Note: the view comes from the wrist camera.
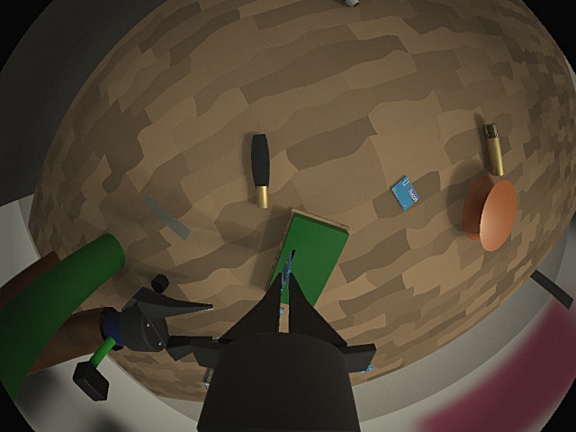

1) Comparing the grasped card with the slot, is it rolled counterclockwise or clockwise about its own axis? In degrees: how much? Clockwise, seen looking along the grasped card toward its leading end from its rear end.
clockwise, 1°
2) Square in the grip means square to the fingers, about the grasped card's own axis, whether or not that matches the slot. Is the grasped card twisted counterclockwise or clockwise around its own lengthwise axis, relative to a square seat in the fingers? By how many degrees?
clockwise, 18°
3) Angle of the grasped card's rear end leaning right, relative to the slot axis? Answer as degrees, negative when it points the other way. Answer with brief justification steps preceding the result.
Leading end at (286, 262)
30 mm back along its center line: (285, 279)
If it were straight, that would be at (285, 279)
The difference has a component of 0.0 px left
At about 1.16 px/mm, that's 0.0 / 1.16 = 0.0 mm
Its rear end leans asin(0.0 / 30) = 0° that way
Final answer: 0
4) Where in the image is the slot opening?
(290, 260)
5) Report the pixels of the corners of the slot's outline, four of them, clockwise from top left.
(292, 249), (295, 250), (288, 270), (285, 269)
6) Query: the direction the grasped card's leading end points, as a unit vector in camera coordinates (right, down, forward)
[0.04, -0.33, 0.94]
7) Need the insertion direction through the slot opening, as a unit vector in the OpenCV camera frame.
[0.04, -0.33, 0.94]
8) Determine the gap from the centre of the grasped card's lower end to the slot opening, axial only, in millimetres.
8.0 mm
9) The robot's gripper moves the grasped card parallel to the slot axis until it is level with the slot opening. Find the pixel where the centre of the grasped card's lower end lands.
(286, 258)
